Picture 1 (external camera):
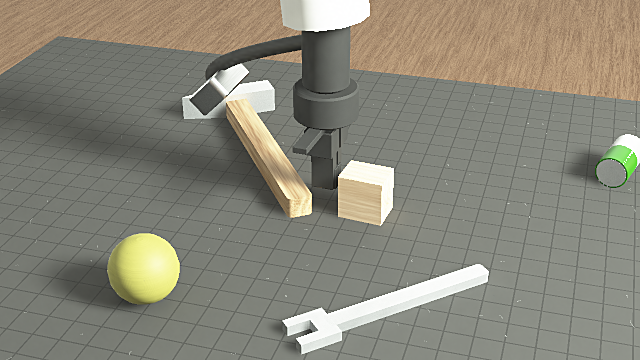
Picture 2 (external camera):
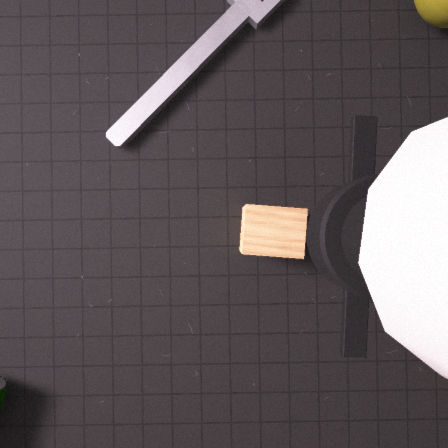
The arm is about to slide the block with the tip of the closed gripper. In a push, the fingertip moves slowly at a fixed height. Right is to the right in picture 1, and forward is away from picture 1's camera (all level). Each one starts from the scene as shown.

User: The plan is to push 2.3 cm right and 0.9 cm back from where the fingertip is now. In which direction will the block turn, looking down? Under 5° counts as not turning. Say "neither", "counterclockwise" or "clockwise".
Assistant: neither

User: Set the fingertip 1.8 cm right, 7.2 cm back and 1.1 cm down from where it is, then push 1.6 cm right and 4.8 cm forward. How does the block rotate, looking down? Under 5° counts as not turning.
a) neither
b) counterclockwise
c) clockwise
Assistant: a

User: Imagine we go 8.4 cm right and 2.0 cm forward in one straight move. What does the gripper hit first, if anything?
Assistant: The block
